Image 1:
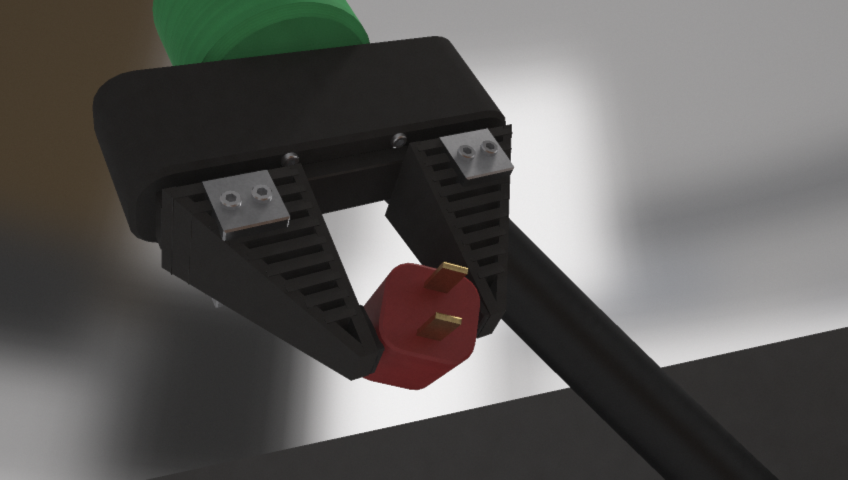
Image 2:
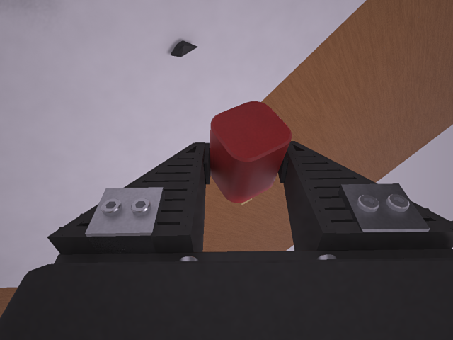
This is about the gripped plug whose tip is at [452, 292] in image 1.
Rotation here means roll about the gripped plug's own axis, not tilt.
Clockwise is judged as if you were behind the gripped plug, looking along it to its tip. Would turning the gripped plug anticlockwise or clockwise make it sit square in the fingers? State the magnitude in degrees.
31 degrees clockwise

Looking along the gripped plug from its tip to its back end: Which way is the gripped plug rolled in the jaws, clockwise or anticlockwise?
Clockwise
